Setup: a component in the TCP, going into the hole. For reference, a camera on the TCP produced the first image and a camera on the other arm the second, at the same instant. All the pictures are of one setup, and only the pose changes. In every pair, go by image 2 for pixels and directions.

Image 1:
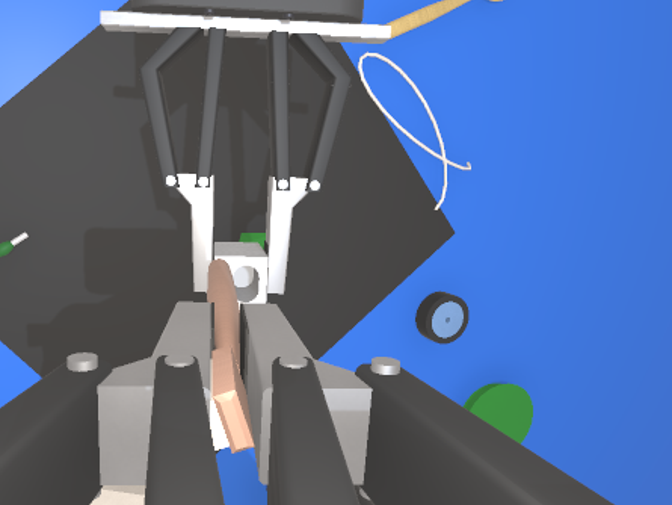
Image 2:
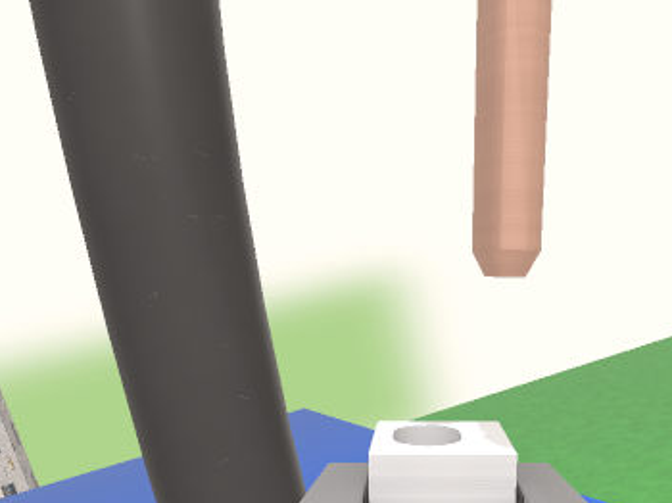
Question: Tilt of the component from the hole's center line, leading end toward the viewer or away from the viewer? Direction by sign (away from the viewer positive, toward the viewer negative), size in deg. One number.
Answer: 0.0
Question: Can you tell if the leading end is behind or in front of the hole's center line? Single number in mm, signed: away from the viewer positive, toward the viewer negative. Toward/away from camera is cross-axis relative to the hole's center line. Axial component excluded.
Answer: -9.2
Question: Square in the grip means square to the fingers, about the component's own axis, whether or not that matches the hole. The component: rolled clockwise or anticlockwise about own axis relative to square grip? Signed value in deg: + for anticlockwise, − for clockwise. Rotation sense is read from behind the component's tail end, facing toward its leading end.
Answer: 19.3
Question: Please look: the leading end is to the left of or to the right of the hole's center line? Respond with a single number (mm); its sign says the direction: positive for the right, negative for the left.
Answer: 13.3
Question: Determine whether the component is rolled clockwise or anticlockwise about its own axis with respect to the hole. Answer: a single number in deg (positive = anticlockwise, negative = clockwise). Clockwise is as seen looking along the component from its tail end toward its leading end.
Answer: 19.3
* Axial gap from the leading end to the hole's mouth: 29.1 mm

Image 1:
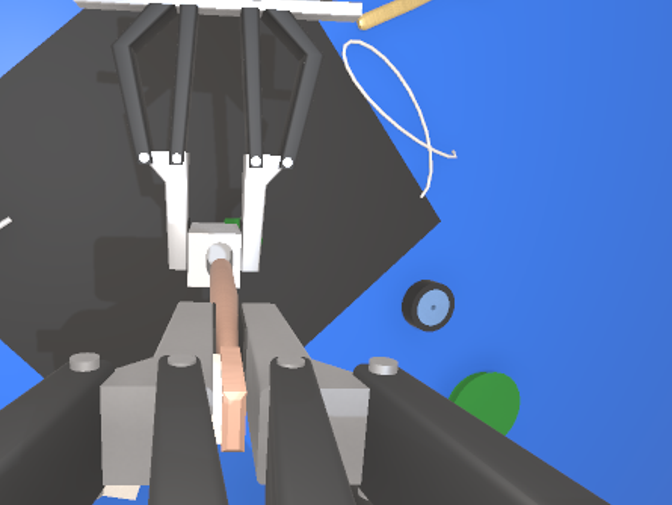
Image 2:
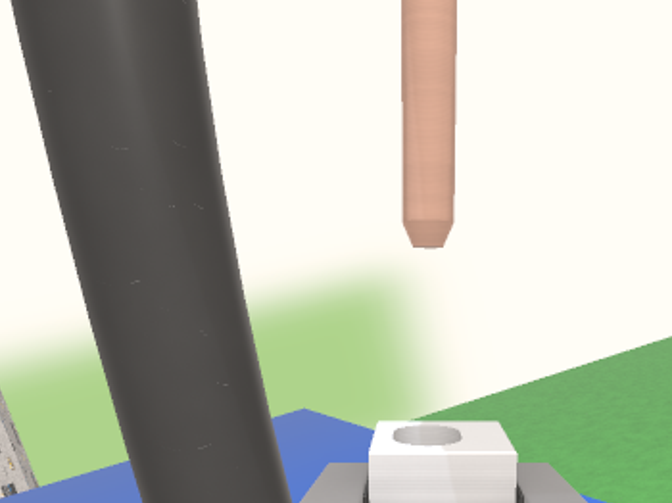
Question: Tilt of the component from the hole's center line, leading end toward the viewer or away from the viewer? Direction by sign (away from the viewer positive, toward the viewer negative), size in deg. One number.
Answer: 0.0
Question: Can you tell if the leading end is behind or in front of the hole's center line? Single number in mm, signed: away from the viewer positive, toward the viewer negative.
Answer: 0.0
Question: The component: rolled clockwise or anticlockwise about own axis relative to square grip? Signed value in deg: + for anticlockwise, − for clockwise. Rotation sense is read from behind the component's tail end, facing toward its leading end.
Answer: 0.0
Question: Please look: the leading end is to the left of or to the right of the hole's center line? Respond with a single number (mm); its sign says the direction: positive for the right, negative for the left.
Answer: 0.0
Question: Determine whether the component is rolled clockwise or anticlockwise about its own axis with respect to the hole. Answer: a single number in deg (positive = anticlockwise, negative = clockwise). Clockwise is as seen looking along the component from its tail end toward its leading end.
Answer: 0.0
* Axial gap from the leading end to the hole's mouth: 34.2 mm
